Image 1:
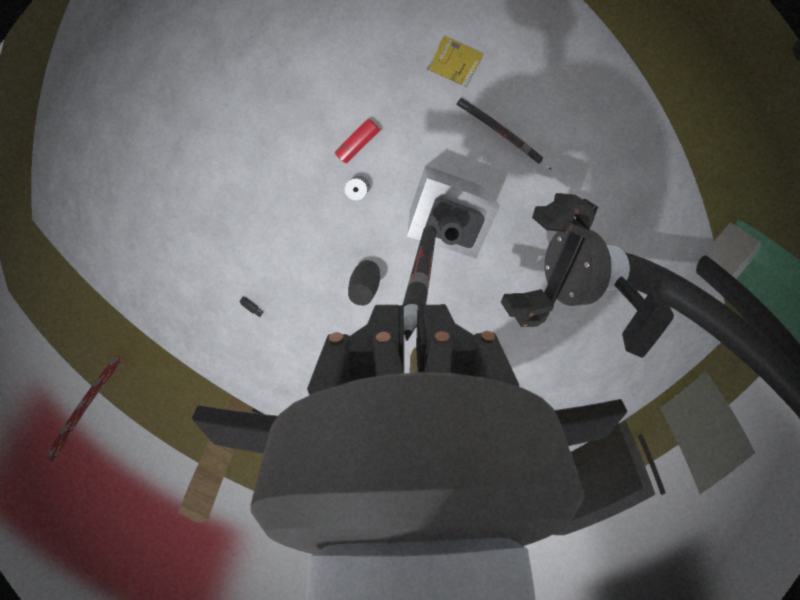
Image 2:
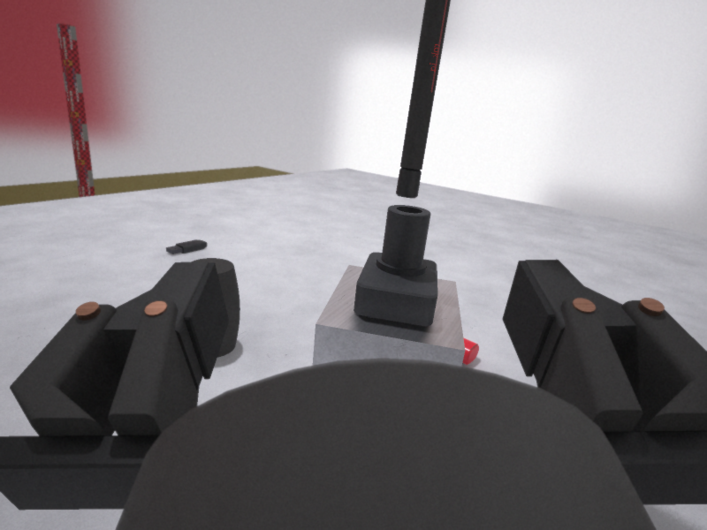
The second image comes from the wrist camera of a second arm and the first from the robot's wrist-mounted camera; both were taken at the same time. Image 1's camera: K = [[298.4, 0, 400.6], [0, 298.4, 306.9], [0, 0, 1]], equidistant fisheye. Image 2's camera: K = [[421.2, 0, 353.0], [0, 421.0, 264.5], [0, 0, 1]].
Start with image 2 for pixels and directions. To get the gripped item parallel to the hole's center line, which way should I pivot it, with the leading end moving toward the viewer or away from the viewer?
away
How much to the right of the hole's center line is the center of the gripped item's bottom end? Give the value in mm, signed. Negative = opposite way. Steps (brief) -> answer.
Leading end at (406, 196), hole at (409, 209)
Gap along the axis ≈ 2.1 mm
Pushed straight in, it lands at (405, 201)
Its miss has a component of 4.9 px to the left
Scale that way ≈ 2.25 px/mm
Offset = 4.9 / 2.25 = 2.2 mm
So: -2.2
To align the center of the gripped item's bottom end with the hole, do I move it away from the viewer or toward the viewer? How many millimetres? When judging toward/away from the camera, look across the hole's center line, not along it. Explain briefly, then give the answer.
Image 2: leading end at (406, 196), hole at (409, 209)
Image 1: leading end at (429, 231), hole at (451, 234)
Let g be the gap along the axis, d the offset away from image 2's camera, and s the offset to the right in image 2
s ≈ -2.2 mm
In image 2 it looks 5.7 mm out along the axis: 0.98 g + 0.21 d = 5.7
In image 1 it looks -15.4 mm across the axis (right is positive): -0.83 d + 0.56 s = -15.4
Solving: g = 2.2 mm, d = 17.1 mm
So: 17.1 mm toward
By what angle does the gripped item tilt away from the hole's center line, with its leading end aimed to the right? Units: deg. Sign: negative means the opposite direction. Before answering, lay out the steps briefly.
Leading end at (406, 196)
50 mm back along its center line: (424, 81)
If it were straight, that would be at (423, 80)
The difference has a component of 1.9 px to the right
At about 2.35 px/mm, that's 1.9 / 2.35 = 0.8 mm
Its rear end leans asin(0.8 / 50) = 1° that way, so its leading end points to the left
So: -1
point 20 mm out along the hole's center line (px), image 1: (454, 244)
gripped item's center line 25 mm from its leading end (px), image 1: (427, 242)
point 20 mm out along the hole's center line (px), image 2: (416, 162)
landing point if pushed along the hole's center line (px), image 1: (429, 230)
